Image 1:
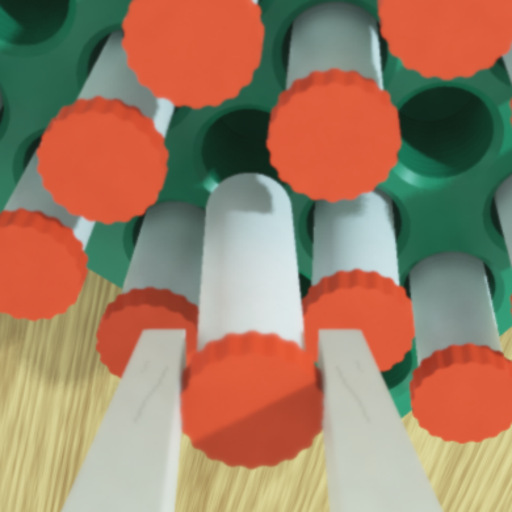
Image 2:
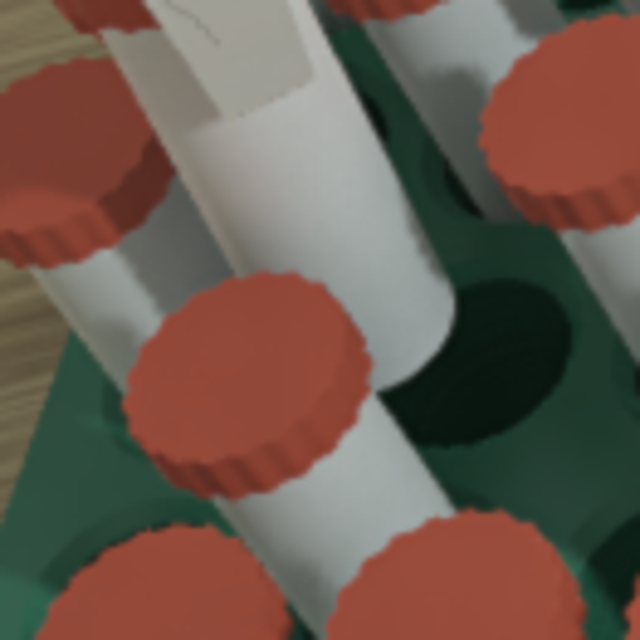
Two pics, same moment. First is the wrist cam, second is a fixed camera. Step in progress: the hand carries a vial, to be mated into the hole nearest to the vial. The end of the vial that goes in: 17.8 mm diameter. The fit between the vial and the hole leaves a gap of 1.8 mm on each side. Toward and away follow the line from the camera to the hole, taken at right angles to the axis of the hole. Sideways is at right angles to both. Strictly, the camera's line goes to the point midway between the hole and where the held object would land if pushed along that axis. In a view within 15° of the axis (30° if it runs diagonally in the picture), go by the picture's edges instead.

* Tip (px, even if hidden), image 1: [248, 209]
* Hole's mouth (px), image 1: [249, 158]
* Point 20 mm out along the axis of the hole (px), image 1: [242, 206]
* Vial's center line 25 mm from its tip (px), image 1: [249, 271]
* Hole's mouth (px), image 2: [466, 351]
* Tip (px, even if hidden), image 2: [370, 327]
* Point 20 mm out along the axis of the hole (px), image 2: [387, 232]
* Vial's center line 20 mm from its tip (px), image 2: [306, 207]
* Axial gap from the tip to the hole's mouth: 10.5 mm
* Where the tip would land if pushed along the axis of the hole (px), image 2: [412, 388]
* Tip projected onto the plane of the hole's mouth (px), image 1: [252, 184]
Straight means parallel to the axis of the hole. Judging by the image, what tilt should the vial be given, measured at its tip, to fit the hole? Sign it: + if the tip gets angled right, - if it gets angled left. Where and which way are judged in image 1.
4°
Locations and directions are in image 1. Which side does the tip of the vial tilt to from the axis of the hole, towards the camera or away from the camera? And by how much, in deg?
5° away
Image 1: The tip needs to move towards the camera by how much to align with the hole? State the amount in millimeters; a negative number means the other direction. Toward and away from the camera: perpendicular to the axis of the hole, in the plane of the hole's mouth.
+6.4
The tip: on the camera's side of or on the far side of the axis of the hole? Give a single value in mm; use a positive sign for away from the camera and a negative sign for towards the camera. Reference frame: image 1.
+6.4
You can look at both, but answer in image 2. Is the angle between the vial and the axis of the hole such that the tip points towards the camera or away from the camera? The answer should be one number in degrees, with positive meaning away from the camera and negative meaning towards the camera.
+5
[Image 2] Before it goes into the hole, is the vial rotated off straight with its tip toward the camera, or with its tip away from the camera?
It's rotated with its tip away from the camera.
